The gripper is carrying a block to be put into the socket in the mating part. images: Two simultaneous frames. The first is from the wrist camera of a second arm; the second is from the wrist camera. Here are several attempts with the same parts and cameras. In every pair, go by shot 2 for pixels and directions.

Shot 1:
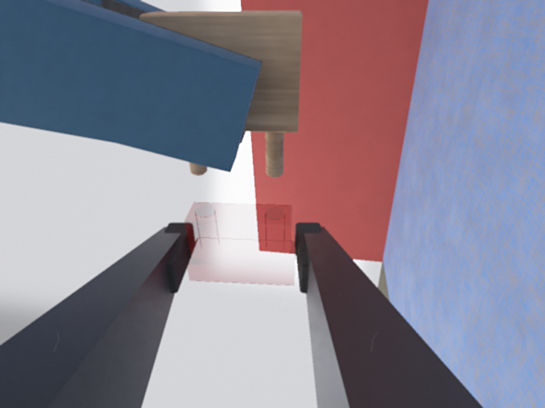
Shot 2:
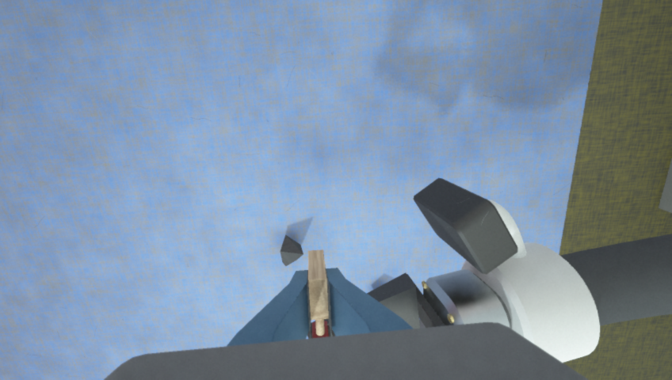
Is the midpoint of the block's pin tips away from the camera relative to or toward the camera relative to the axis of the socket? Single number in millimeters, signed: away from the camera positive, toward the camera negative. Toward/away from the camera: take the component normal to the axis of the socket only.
0
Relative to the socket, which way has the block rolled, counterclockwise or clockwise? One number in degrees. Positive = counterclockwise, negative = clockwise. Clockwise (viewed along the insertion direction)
0
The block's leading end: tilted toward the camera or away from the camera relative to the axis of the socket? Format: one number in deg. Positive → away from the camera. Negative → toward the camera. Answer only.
0
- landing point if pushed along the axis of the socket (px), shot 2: (320, 338)

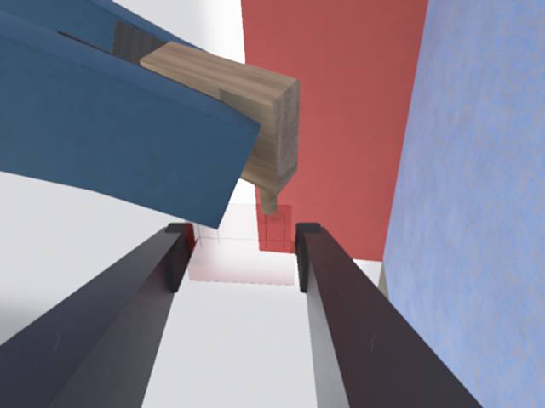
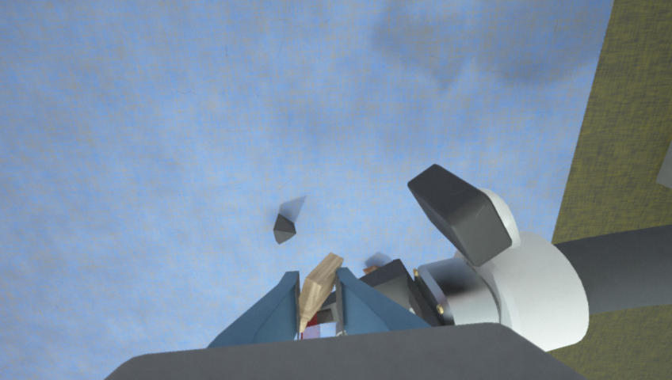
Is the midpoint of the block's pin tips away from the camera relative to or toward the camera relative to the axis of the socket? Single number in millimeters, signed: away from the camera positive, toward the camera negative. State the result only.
0
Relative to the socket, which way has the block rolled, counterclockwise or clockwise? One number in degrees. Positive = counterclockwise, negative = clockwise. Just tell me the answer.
-29
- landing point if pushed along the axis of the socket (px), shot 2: (309, 326)

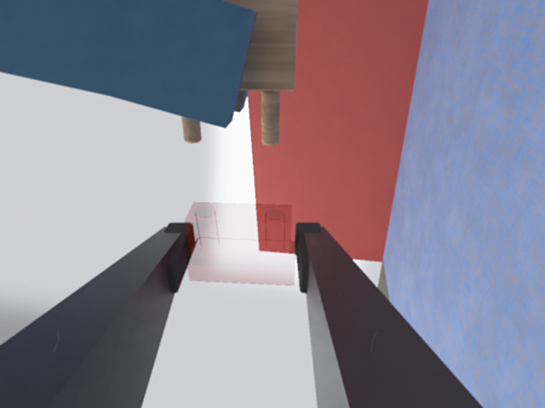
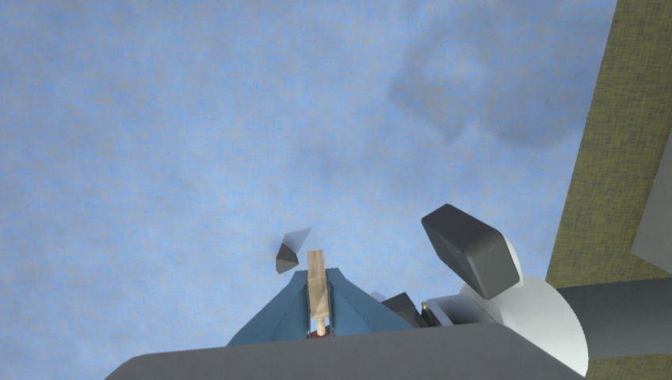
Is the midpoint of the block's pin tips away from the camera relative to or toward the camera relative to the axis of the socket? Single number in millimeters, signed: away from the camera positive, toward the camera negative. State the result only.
-1
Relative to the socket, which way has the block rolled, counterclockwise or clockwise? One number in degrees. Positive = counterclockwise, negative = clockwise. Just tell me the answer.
-1
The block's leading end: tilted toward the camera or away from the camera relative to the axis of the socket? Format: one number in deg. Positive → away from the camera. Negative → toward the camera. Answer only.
1
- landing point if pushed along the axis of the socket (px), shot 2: (318, 350)

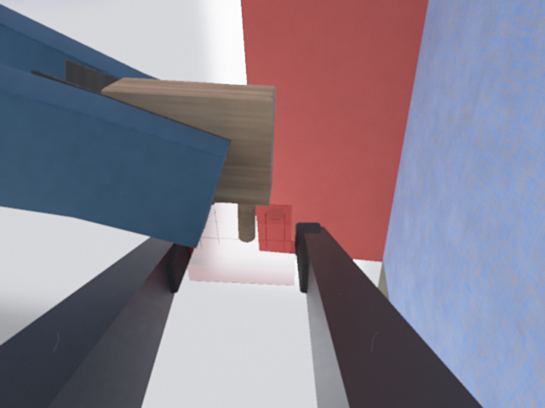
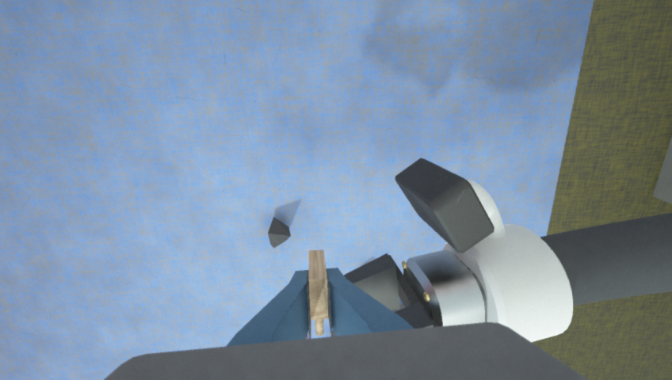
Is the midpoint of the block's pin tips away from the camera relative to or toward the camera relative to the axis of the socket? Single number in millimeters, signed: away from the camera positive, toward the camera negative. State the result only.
-7
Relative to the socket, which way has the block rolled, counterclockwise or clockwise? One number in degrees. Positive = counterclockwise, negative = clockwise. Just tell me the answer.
0
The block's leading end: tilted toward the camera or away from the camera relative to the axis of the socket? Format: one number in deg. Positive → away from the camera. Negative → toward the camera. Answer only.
-3
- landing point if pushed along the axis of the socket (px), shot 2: (319, 321)
